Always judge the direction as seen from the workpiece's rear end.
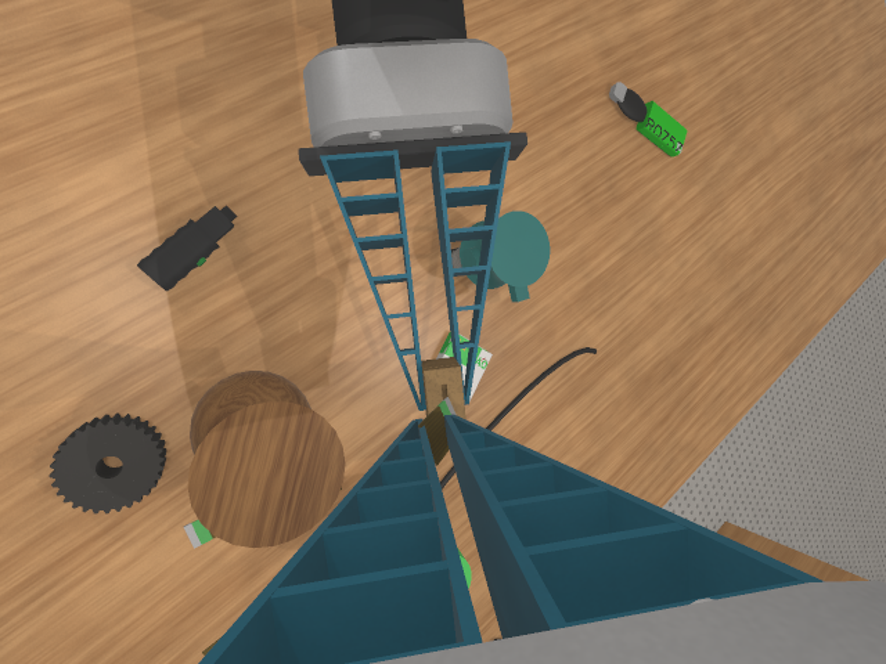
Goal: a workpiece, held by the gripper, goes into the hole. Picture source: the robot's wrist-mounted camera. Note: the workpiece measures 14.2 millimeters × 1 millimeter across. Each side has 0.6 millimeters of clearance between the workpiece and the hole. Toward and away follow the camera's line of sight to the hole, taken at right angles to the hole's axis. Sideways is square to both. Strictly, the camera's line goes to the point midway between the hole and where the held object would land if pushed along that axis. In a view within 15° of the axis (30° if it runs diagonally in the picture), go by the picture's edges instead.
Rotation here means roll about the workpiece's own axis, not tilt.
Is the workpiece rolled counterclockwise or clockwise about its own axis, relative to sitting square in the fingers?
Counterclockwise
